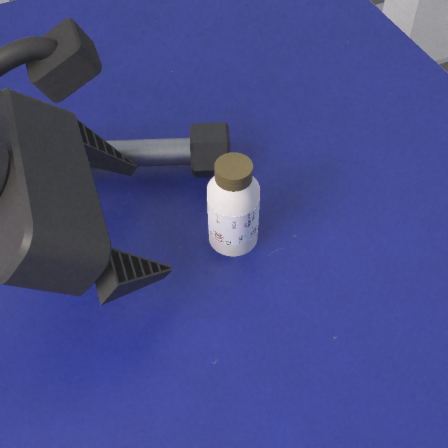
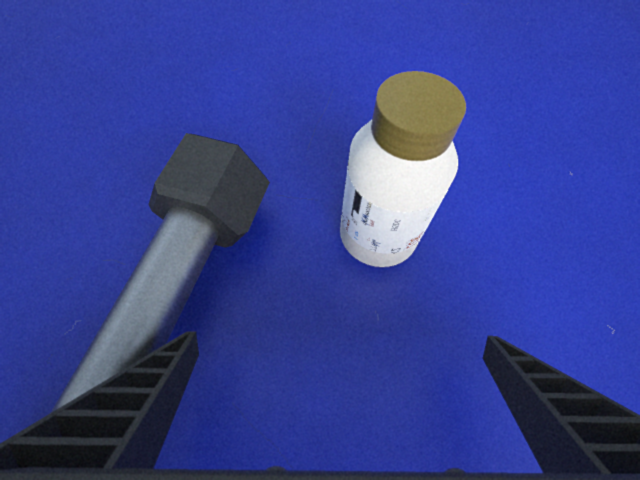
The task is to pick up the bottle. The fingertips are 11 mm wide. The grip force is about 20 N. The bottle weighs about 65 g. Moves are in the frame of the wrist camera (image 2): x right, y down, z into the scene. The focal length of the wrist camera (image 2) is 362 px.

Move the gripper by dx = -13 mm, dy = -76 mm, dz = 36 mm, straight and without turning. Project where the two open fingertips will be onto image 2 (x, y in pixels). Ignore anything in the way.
[195, 160] and [422, 164]

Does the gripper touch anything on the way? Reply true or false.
true
